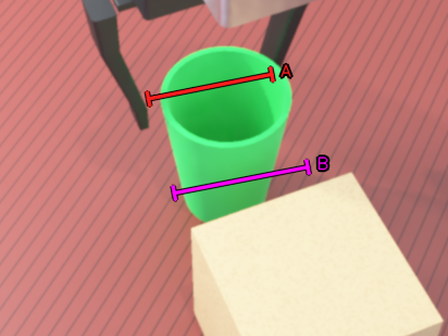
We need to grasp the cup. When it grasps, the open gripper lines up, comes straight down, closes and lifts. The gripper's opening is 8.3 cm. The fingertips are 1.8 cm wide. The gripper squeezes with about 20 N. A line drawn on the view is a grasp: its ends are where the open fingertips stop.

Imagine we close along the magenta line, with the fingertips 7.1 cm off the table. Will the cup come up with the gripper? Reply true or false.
false
